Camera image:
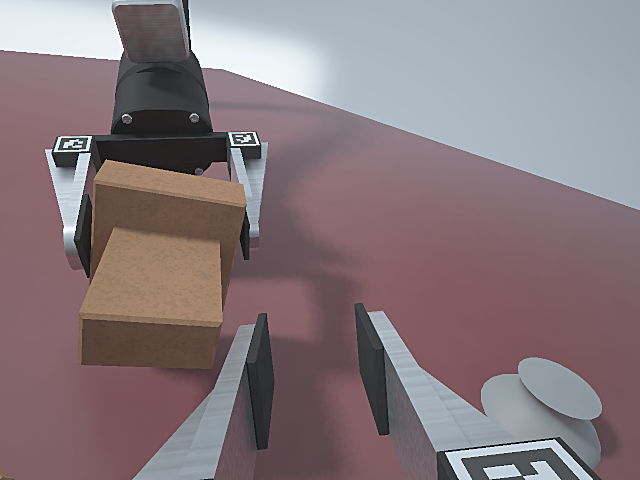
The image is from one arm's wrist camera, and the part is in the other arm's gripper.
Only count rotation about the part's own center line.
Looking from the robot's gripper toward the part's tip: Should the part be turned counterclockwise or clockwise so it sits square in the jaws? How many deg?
clockwise, 13 deg
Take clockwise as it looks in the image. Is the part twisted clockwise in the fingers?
yes
